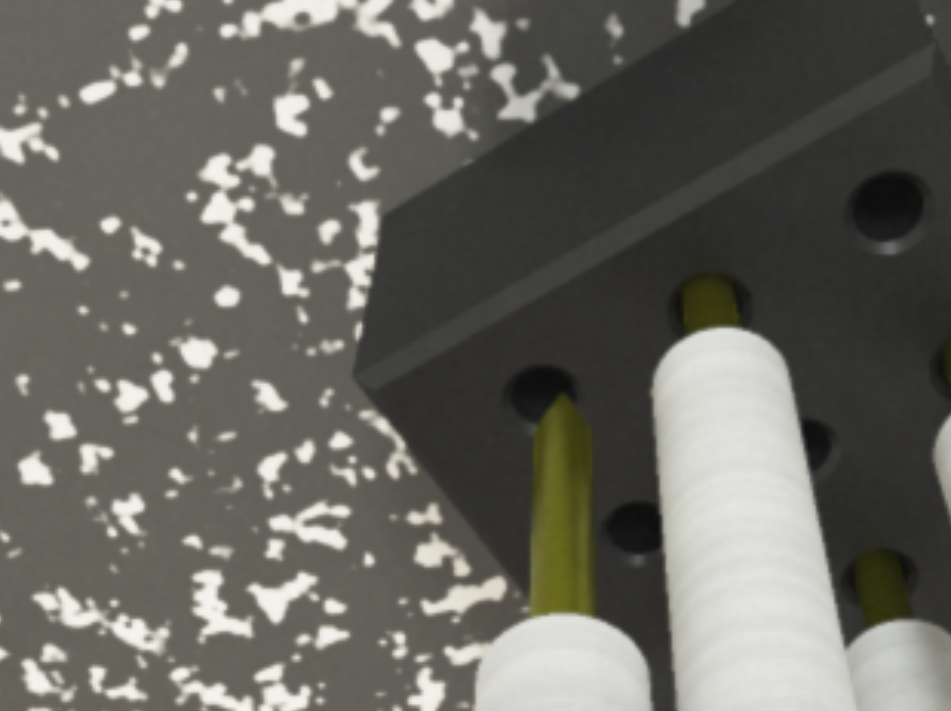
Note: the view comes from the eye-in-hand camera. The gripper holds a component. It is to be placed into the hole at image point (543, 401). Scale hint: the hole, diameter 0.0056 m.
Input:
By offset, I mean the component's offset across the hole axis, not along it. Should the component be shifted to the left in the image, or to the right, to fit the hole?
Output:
It should be shifted to the left.

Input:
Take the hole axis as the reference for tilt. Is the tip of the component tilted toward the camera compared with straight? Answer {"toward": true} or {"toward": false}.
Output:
{"toward": false}

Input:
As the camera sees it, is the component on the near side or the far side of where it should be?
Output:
the near side
